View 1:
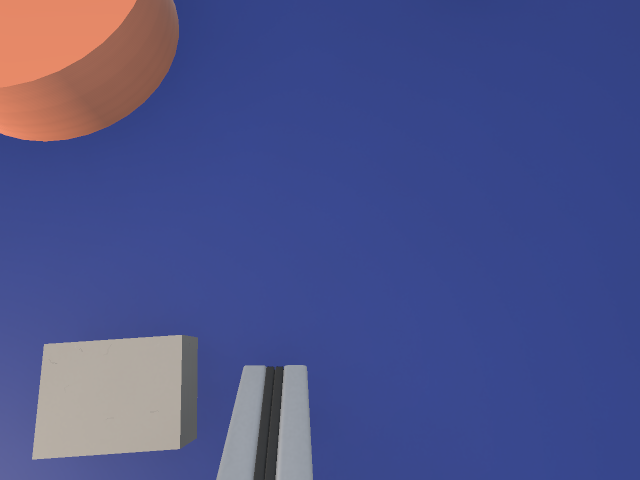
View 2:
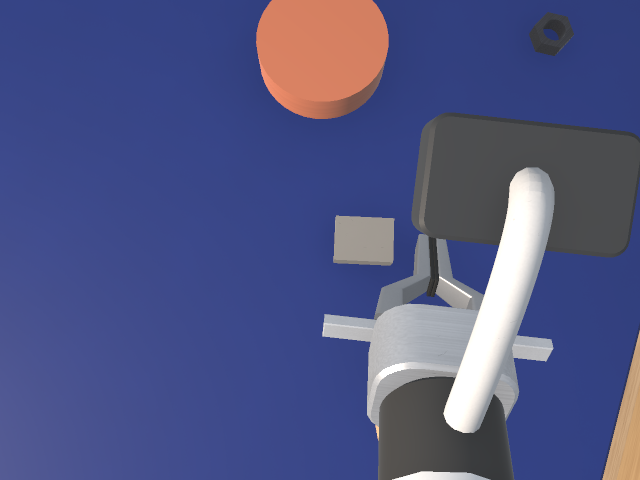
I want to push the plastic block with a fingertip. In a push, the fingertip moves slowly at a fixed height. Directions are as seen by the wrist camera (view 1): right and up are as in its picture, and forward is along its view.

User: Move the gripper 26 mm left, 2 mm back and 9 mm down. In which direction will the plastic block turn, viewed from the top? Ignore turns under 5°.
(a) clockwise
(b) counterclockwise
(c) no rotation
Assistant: a
